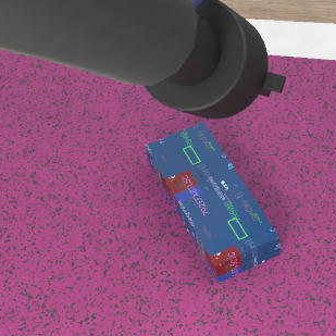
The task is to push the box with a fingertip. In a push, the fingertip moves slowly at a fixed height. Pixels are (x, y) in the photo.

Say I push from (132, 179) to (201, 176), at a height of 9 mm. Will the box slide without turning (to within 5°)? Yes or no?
No

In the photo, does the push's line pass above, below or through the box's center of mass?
Above it

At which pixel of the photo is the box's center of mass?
(210, 198)
